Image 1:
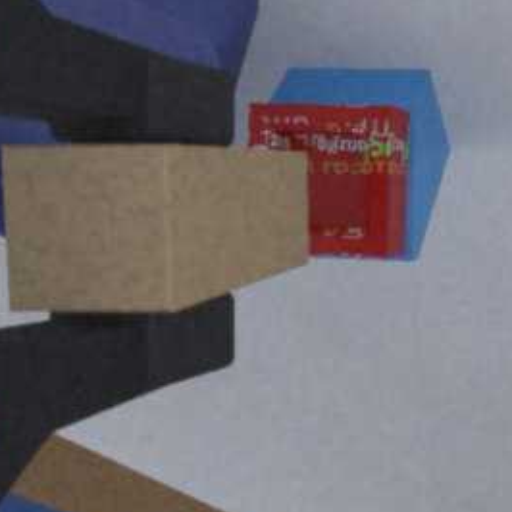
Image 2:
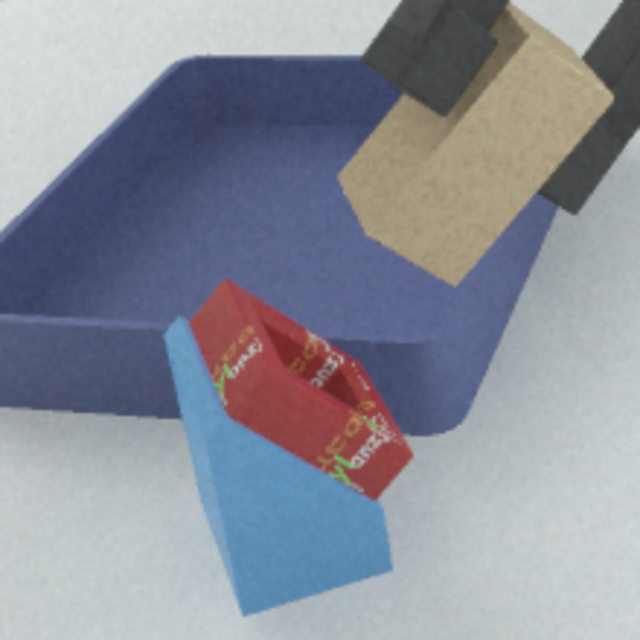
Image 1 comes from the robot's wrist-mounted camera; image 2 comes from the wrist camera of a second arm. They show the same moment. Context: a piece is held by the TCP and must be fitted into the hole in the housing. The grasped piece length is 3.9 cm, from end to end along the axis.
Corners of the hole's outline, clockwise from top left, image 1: (272,129), (365,131), (362,229), (269,226)
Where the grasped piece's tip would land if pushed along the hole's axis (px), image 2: (294,352)
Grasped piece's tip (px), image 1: (253,208)
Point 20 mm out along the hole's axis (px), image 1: (264,174)

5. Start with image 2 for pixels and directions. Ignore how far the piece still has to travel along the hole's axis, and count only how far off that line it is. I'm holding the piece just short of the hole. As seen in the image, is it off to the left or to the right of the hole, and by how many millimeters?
To the left, 4 mm
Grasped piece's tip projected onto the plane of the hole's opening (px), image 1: (322,207)
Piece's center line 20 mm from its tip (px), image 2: (473,137)
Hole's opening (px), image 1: (317,179)
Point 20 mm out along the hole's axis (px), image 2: (396,272)
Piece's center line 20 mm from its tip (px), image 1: (185,216)

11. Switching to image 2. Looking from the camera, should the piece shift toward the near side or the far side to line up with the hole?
Far side

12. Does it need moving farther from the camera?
Yes.
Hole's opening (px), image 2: (319,364)

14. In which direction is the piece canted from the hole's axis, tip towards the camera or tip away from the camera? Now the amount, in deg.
6 degrees away

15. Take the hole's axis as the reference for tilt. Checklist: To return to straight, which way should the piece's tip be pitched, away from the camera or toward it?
The tip should be pitched 6° toward the camera.
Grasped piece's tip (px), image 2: (395,232)

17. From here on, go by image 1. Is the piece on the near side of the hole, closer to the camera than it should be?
Yes

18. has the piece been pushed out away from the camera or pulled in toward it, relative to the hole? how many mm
pulled in toward the camera, 2 mm
